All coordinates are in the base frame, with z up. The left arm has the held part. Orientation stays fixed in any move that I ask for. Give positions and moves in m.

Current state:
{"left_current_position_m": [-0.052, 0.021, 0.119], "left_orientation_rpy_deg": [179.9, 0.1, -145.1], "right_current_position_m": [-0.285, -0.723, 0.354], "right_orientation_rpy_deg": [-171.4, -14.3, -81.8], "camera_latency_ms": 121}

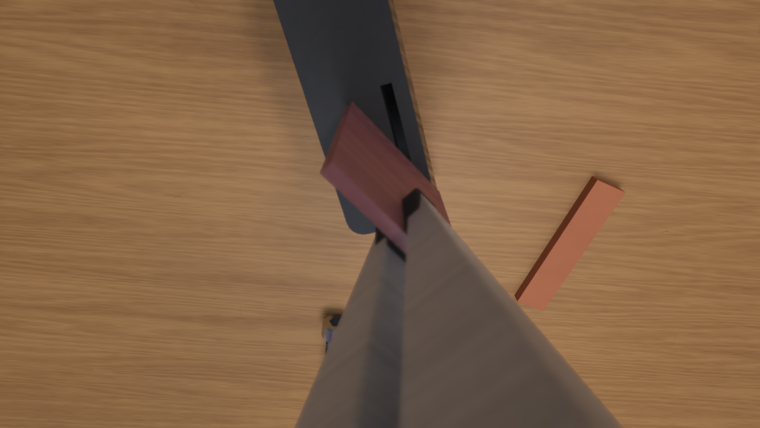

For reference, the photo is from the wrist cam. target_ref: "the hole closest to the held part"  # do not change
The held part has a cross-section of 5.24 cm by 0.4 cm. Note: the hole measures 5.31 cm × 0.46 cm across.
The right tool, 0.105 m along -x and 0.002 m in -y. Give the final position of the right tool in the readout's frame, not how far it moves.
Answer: [-0.390, -0.725, 0.354]
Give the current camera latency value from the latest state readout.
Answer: 121 ms
